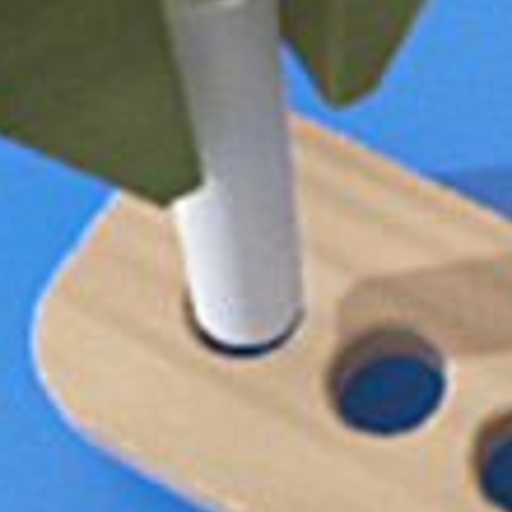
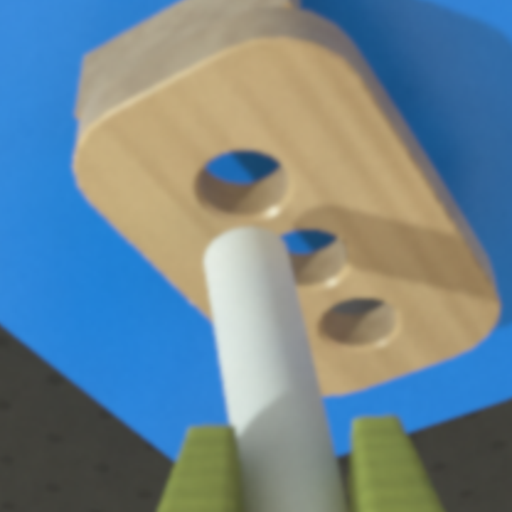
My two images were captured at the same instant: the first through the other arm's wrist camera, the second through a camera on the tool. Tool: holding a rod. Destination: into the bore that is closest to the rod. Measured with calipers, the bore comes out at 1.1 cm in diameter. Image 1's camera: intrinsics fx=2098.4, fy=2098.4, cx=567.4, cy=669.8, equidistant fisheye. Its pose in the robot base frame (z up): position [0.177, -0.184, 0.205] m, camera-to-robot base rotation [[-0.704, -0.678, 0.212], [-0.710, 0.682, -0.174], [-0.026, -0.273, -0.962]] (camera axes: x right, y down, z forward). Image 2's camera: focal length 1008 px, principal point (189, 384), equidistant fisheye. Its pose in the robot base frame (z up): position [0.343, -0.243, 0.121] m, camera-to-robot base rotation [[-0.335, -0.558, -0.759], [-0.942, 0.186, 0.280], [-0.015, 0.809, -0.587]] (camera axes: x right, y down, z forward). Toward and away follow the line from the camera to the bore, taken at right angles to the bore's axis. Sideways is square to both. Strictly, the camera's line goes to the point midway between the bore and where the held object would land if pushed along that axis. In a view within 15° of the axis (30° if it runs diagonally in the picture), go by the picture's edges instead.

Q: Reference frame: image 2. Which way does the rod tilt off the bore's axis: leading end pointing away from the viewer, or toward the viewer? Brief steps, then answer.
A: If it were straight, the rod would be seen about 47° from end-on
It's seen about 44° from end-on
Its tail end leans 47 - 44 = 3° toward the viewer, so its leading end points away from the viewer
Final answer: away
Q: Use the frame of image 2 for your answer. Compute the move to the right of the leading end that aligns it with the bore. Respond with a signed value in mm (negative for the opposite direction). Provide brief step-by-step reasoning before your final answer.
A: Leading end at (245, 255), bore at (244, 187)
Gap along the axis ≈ 7.6 mm
Pushed straight in, it lands at (244, 210)
Its miss has a component of 1.0 px to the left
Scale that way ≈ 8.12 px/mm
Offset = 1.0 / 8.12 = 0.1 mm
Final answer: 0.1
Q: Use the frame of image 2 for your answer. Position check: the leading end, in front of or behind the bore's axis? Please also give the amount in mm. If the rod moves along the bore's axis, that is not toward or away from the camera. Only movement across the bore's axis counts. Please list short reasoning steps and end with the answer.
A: Image 2: leading end at (245, 255), bore at (244, 187)
Image 1: leading end at (250, 300), bore at (246, 302)
Let g be the gap along the axis, d the offset away from image 2's camera, and s the offset to the right in image 2
s ≈ -0.1 mm
In image 2 it looks 8.1 mm out along the axis: 0.68 g + 0.73 d = 8.1
In image 1 it looks 0.0 mm out along the axis: 0.47 g - 0.88 d + 0.1 s = 0.0
Solving: g = 7.6 mm, d = 4.0 mm
Final answer: 4.0 mm behind
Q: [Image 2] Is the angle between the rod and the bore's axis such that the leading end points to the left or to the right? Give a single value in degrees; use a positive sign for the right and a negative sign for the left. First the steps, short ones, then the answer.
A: Leading end at (245, 255)
30 mm back along its center line: (286, 461)
If it were straight, that would be at (250, 471)
The difference has a component of 35.4 px to the right
At about 9.89 px/mm, that's 35.4 / 9.89 = 3.6 mm
Its tail end leans asin(3.6 / 30) = 7° that way, so its leading end points to the left
Final answer: -7
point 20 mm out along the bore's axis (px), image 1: (207, 200)
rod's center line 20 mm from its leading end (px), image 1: (231, 172)
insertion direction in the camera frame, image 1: [0.03, 0.27, 0.96]
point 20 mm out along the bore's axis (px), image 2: (248, 312)
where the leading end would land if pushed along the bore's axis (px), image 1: (263, 336)
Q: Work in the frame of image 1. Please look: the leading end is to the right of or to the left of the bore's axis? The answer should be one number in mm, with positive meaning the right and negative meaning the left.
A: 0.4
